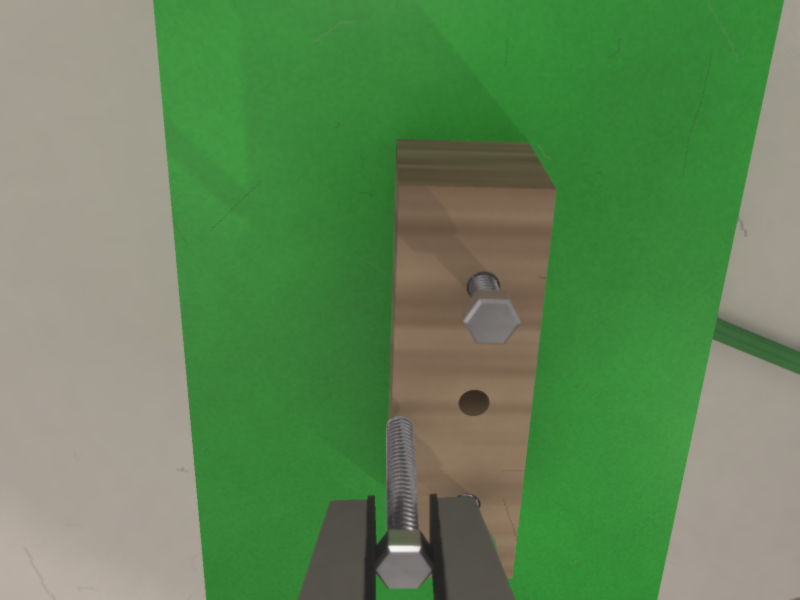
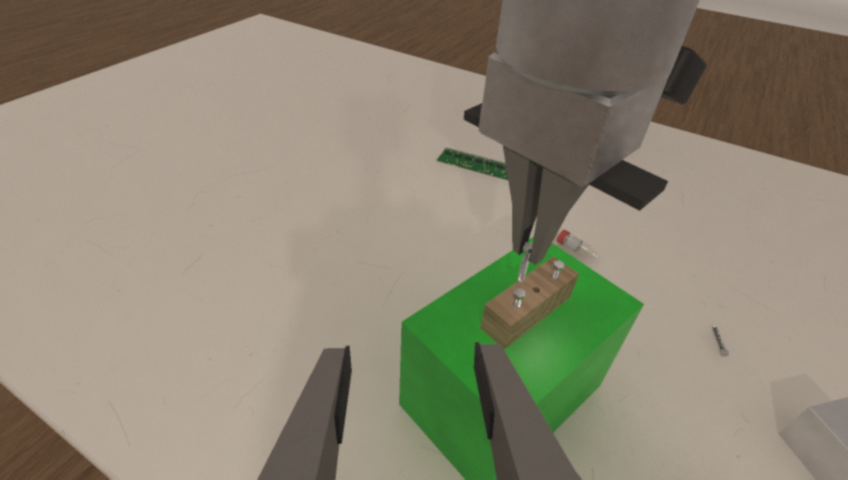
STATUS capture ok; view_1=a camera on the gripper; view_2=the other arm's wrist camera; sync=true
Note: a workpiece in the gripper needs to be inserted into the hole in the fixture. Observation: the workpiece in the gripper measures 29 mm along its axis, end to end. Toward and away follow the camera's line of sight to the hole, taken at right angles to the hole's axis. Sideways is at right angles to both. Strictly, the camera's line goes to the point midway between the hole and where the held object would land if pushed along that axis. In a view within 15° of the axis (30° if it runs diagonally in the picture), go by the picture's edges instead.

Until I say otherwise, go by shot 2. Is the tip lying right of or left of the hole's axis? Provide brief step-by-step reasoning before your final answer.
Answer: Tip at x=520, y=279, hole at x=536, y=289
Gap along the axis ≈ 1.9 mm
Pushed straight in, it lands at x=519, y=281
Its miss has a component of 18.0 px left
Scale that way ≈ 1.68 px/mm
Offset = 18.0 / 1.68 = 10.7 mm
=> Left
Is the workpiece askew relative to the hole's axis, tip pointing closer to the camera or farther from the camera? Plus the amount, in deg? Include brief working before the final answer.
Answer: If it were straight, the workpiece would be seen about 45° from end-on
It's seen about 45° from end-on
Its back end leans 45 - 45 = 0°
=> 0°
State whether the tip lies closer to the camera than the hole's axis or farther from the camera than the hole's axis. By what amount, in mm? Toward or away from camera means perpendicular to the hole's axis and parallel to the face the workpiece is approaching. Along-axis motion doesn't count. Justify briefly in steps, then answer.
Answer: Shot 2: tip at x=520, y=279, hole at x=536, y=289
Shot 1: tip at x=399, y=426, hole at x=474, y=403
Let g be the gap along the axis, d the offset away from shot 2's camera, and s the offset to the right in shot 2
s ≈ -10.7 mm
In shot 2 it looks 2.9 mm out along the axis: 0.7 g + 0.71 d + 0.02 s = 2.9
In shot 1 it looks 1.5 mm out along the axis: 0.54 g - 0.81 d - 0.23 s = 1.5
Solving: g = 1.9 mm, d = 2.5 mm
=> 2.5 mm farther
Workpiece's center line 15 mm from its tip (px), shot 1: x=401, y=492
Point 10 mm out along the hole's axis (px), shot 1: x=481, y=443
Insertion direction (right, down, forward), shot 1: [-0.03, -0.43, 0.90]
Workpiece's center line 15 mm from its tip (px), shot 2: x=525, y=262
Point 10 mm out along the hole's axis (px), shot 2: x=539, y=278
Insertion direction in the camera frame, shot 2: [-0.04, 0.75, 0.66]
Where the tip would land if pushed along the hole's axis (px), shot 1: x=399, y=418
